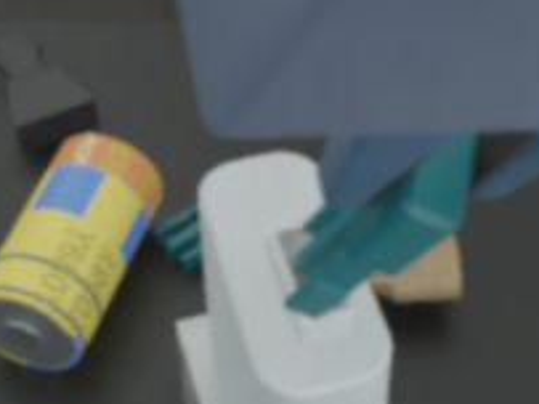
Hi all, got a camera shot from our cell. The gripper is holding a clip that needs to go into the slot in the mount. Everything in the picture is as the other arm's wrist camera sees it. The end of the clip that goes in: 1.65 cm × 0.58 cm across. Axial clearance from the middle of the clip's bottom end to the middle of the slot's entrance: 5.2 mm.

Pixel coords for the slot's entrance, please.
(309, 268)
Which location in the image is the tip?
(310, 270)
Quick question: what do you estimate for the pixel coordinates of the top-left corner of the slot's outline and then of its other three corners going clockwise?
(274, 232), (313, 223), (346, 306), (306, 316)
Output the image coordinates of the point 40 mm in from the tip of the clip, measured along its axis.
(433, 162)
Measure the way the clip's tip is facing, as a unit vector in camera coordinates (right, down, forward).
[-0.43, 0.40, 0.81]
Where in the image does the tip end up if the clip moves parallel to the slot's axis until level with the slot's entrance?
(310, 291)
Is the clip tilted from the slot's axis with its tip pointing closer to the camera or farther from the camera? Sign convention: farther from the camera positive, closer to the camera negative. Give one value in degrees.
+15
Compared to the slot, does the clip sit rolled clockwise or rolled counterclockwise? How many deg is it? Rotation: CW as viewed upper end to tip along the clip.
Clockwise, 27 degrees
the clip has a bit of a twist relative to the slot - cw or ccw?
cw
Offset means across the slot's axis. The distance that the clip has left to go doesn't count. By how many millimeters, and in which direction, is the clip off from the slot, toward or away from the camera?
4.4 mm toward the camera
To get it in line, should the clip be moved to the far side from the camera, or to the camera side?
To the far side from the camera, 4.4 mm.
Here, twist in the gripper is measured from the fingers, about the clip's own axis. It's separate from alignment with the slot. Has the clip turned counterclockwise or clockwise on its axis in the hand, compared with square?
Clockwise
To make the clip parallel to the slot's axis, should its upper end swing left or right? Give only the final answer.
Left
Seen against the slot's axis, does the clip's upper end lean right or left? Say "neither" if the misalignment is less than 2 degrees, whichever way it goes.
Right
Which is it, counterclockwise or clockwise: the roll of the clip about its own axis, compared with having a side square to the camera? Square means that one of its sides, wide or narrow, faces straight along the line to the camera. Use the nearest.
Counterclockwise
